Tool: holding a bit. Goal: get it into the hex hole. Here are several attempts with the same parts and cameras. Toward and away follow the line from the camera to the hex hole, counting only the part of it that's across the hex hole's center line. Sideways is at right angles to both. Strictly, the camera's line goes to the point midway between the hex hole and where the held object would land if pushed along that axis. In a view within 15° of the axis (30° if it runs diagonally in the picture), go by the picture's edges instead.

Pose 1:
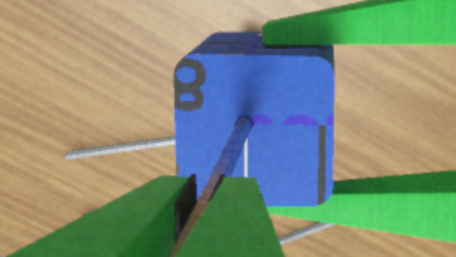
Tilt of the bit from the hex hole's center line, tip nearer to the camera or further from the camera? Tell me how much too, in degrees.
0 deg

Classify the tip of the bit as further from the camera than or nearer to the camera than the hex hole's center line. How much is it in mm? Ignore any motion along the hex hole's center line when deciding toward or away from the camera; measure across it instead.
0 mm
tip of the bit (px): (244, 124)
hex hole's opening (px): (244, 124)
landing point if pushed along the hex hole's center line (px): (244, 124)
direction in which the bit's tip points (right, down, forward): [0.00, -0.17, 0.99]
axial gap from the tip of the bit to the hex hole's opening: 0 mm

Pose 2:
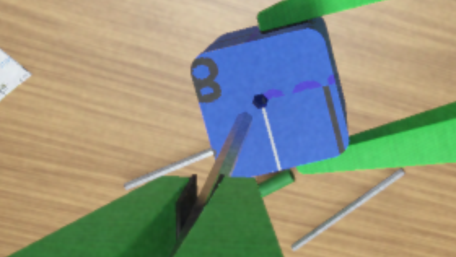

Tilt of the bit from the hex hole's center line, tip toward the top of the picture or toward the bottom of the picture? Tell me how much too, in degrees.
up, 1 deg

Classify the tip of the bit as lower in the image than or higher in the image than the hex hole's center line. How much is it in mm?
higher, 2 mm
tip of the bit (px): (244, 119)
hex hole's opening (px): (260, 101)
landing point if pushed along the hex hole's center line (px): (256, 94)
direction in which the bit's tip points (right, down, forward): [0.00, -0.19, 0.98]

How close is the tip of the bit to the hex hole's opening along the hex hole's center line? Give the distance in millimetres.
Unclear when looking along the axis: roughly 18 to 39 mm. A side view would help.

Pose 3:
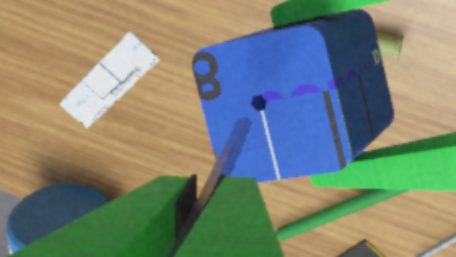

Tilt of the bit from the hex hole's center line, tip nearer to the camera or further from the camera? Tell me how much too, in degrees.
further, 18 deg

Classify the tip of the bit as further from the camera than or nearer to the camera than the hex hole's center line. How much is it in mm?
0 mm
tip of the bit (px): (244, 124)
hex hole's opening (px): (258, 103)
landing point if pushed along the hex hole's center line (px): (265, 112)
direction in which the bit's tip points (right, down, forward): [0.00, -0.17, 0.99]
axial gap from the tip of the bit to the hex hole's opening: 12 mm

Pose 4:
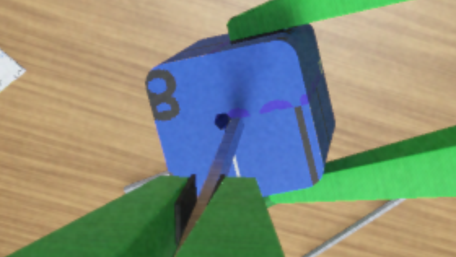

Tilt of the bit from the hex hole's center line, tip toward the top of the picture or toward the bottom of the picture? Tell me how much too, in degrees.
down, 1 deg

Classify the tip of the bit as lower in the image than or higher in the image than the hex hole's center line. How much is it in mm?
0 mm
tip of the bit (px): (236, 124)
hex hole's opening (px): (223, 121)
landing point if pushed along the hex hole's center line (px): (238, 122)
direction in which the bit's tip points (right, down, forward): [-0.04, -0.17, 0.99]
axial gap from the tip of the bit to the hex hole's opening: 3 mm

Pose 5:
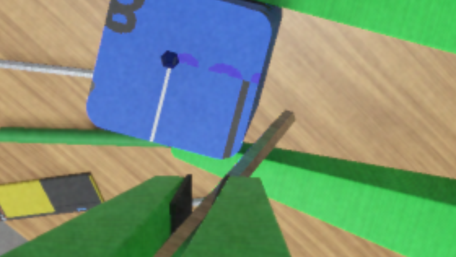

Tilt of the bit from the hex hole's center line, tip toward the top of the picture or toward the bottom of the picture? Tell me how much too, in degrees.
up, 2 deg

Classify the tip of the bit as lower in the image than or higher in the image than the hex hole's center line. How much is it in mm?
lower, 14 mm
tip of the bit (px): (287, 117)
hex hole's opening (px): (169, 59)
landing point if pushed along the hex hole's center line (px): (288, 116)
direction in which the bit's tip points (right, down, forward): [0.18, -0.21, 0.96]
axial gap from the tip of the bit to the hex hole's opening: 1 mm

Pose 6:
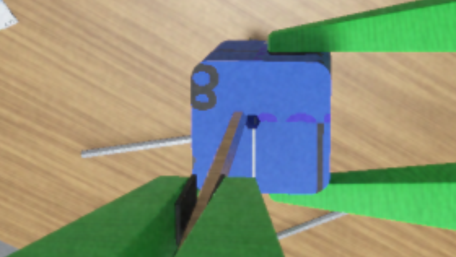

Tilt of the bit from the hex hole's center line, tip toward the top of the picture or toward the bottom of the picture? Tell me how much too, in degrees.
up, 2 deg

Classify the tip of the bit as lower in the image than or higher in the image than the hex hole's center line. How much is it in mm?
higher, 7 mm
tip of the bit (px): (238, 118)
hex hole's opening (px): (252, 121)
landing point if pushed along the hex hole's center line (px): (250, 96)
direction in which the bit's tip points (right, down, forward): [-0.02, -0.20, 0.98]
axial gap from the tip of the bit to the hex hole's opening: 25 mm

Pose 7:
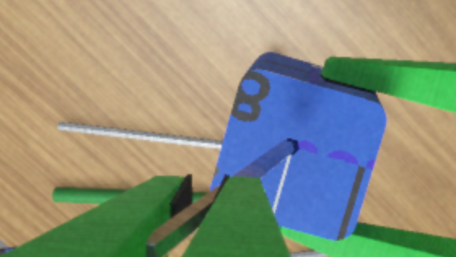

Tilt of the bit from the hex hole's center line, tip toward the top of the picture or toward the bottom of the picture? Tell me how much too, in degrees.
down, 3 deg

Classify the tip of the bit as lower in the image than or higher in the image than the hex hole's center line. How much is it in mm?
higher, 2 mm
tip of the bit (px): (286, 148)
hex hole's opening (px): (290, 146)
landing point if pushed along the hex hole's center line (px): (287, 140)
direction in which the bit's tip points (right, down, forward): [0.17, -0.06, 0.98]

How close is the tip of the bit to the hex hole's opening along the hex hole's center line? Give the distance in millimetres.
Unclear when looking along the axis: roughly 0 to 18 mm. A side view would help.

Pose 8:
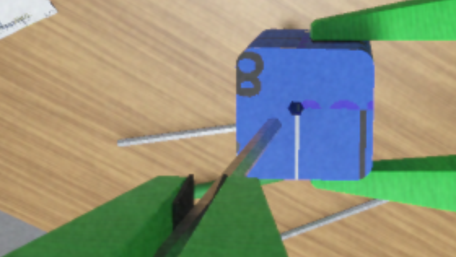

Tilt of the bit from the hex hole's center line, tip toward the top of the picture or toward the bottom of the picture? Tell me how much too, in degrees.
0 deg

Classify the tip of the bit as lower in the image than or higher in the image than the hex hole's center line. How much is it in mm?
higher, 3 mm
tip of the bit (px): (274, 125)
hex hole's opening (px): (296, 108)
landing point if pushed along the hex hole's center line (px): (284, 99)
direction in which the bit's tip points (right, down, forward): [0.12, -0.17, 0.98]

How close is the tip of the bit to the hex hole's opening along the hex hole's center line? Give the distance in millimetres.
Unclear when looking along the axis: roughly 18 to 39 mm. A side view would help.
